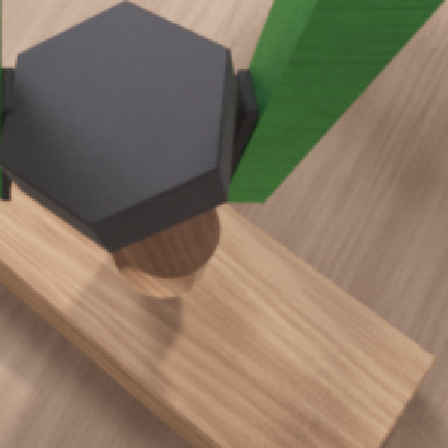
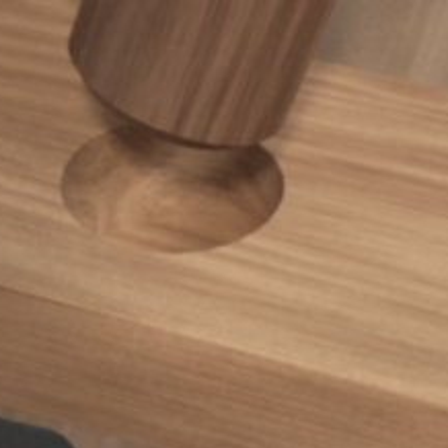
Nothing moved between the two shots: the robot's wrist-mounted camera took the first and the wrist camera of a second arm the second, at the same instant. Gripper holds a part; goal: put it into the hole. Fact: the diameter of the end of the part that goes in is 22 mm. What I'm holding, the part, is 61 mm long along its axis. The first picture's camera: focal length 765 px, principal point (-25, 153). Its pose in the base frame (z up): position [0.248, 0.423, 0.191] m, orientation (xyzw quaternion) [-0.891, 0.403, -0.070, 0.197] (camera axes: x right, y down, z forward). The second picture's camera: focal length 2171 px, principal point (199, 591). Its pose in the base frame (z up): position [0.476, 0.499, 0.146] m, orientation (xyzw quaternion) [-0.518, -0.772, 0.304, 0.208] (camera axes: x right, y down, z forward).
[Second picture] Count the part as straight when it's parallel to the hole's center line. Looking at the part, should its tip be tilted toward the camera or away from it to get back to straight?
away
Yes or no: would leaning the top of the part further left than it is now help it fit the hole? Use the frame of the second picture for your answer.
yes
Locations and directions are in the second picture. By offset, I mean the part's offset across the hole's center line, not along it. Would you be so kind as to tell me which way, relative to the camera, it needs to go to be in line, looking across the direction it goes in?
Away from the camera
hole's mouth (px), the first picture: (159, 250)
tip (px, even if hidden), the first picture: (170, 232)
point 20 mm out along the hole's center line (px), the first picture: (177, 223)
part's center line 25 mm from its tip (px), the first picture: (150, 191)
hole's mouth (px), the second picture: (172, 183)
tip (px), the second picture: (171, 95)
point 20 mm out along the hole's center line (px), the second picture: (171, 6)
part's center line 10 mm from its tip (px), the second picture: (206, 3)
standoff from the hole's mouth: 11.0 mm
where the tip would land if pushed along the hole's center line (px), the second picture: (171, 189)
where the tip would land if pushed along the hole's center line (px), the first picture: (160, 247)
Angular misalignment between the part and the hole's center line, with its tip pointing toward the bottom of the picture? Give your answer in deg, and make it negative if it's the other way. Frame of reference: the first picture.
+1.7
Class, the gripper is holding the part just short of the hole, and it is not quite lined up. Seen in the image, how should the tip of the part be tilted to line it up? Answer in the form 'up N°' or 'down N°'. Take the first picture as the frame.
up 1.7°
